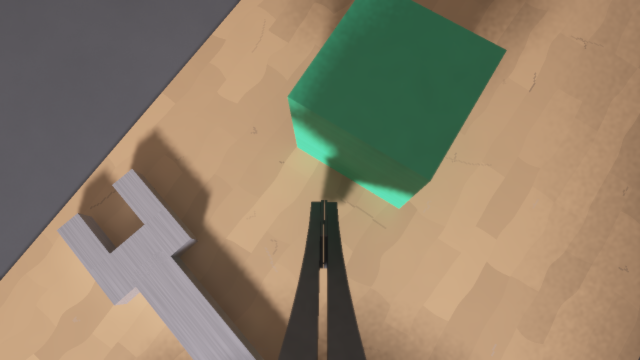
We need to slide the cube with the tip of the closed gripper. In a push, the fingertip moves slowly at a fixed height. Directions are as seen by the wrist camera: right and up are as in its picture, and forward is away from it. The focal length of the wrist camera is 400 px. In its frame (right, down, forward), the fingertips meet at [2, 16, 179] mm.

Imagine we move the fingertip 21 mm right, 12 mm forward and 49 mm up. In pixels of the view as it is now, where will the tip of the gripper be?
[368, 110]

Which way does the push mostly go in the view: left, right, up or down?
up

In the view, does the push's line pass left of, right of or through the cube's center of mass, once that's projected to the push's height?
Left of it

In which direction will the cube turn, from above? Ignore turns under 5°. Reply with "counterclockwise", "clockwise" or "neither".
clockwise

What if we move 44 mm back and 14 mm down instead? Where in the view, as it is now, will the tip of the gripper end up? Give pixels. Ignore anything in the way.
[325, 267]

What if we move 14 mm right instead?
[355, 215]

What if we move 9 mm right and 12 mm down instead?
[345, 243]
